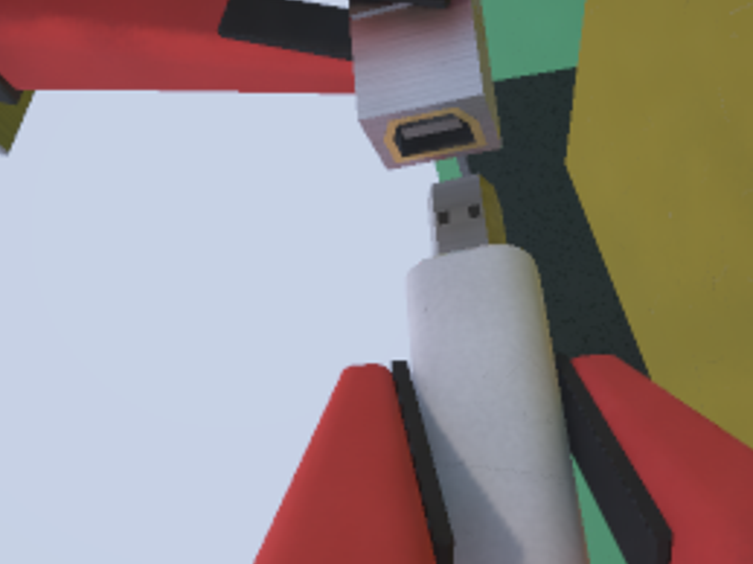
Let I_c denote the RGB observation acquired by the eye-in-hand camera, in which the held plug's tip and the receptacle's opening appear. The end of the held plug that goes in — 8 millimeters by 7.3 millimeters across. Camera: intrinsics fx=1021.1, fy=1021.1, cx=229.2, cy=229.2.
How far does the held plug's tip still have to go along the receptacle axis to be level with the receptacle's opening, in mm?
2 mm
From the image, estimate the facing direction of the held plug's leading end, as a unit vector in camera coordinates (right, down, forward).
[0.05, -0.78, 0.62]
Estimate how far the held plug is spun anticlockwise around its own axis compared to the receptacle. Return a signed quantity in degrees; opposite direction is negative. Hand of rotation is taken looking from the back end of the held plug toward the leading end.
0.6
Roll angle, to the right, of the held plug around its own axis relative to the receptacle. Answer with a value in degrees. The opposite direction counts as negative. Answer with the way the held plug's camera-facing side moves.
-0.6
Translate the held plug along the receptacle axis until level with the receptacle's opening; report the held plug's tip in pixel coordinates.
(459, 180)
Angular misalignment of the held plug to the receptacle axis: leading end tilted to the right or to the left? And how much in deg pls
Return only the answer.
0.0 degrees
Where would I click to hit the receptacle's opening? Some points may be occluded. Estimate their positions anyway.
(432, 134)
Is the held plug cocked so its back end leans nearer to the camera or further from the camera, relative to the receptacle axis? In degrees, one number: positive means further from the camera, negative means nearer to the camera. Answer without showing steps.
-14.9
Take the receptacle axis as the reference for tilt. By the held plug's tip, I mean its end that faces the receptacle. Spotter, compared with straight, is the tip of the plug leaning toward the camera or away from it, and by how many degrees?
Away from the camera, 14.9°
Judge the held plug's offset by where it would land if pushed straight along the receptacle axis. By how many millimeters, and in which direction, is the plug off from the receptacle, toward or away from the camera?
12 mm away from the camera
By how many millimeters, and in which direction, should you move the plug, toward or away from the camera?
12 mm toward the camera
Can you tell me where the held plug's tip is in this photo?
(461, 196)
